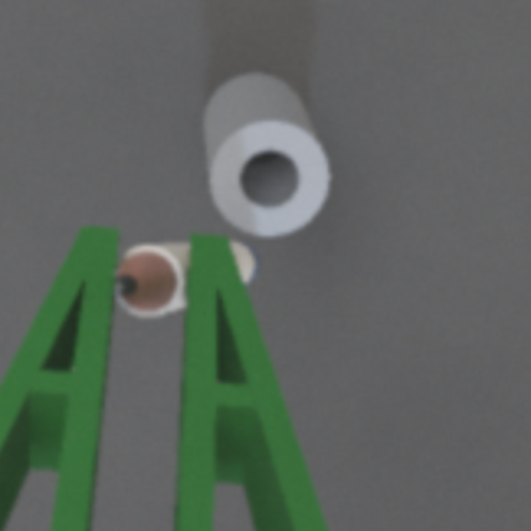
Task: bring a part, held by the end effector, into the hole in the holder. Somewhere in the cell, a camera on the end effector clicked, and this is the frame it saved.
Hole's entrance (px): [269, 179]
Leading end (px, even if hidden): [237, 263]
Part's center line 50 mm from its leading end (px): [202, 270]
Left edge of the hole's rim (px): [240, 185]
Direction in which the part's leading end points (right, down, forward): [0.23, 0.07, 0.97]
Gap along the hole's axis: 1.2 mm
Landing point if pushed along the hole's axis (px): [237, 261]

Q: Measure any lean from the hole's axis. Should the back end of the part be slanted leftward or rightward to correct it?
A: It should be slanted rightward.

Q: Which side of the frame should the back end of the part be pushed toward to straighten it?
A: Right

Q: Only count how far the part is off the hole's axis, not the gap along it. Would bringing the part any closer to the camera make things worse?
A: No

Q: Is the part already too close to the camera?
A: No

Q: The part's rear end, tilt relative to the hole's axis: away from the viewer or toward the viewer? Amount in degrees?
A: Toward, 20°

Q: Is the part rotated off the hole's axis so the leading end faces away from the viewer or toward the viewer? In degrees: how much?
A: Away, 20°
